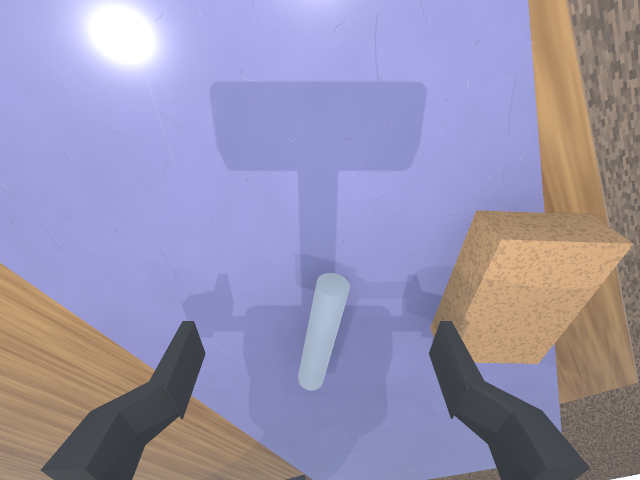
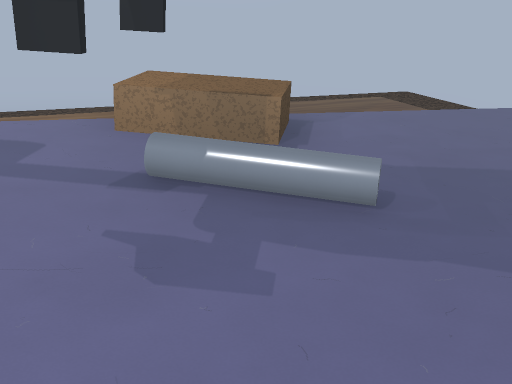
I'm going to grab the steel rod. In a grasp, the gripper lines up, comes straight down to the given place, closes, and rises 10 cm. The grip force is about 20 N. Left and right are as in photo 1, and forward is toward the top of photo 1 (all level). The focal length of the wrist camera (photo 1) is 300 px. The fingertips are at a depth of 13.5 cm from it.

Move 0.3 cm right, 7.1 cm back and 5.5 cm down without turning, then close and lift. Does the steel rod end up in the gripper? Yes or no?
Yes

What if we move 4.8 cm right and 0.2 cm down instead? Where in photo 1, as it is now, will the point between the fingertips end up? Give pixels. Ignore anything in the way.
[422, 334]

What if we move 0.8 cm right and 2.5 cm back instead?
[333, 369]

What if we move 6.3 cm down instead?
[317, 252]

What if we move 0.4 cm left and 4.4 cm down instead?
[310, 273]

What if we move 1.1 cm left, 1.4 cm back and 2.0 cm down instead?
[297, 323]

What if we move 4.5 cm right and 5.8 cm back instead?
[398, 402]

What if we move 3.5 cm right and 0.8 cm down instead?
[391, 323]

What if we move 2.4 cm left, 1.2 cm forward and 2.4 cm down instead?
[269, 280]
